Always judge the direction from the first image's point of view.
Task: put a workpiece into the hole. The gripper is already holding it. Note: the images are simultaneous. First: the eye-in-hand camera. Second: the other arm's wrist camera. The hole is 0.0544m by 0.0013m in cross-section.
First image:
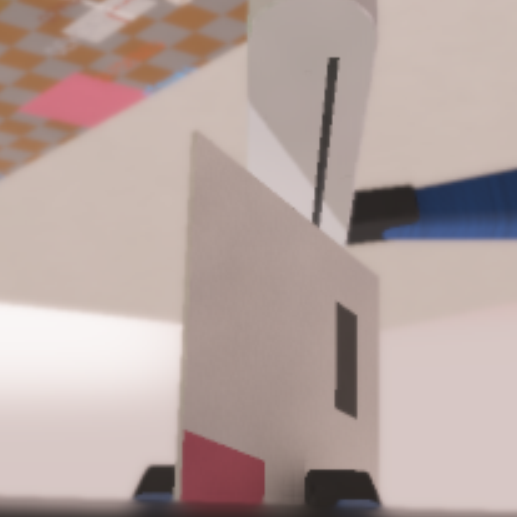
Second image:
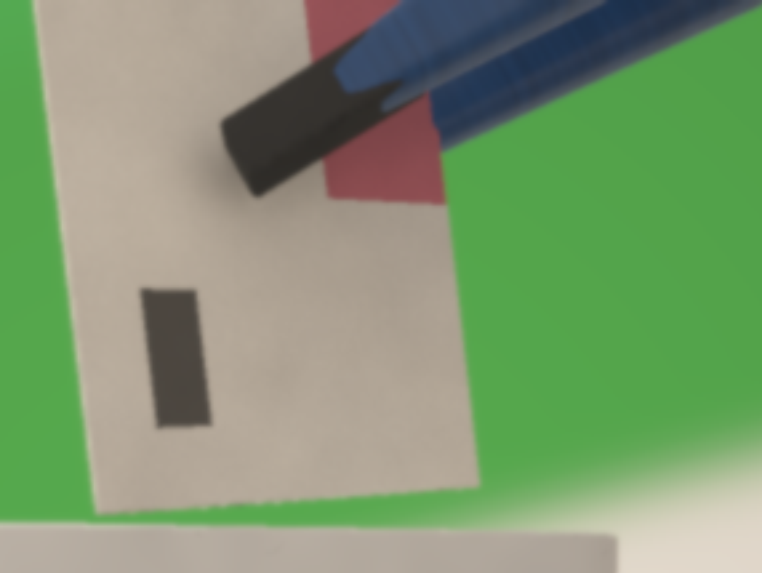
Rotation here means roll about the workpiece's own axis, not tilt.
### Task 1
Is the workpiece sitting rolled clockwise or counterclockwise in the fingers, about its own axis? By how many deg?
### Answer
Counterclockwise, 30°
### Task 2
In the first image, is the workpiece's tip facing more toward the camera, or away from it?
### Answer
Away
